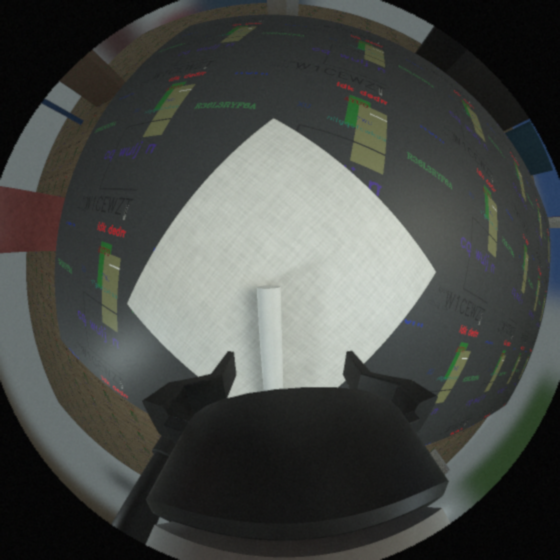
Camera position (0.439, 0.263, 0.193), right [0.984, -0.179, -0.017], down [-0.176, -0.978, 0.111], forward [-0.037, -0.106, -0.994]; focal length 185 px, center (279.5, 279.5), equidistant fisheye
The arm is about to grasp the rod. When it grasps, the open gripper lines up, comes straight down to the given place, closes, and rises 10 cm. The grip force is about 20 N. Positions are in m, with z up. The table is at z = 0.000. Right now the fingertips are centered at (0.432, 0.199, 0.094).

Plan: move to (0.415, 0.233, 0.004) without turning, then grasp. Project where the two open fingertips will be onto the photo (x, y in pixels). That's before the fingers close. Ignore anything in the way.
(233, 291) and (299, 292)

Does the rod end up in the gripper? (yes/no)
yes
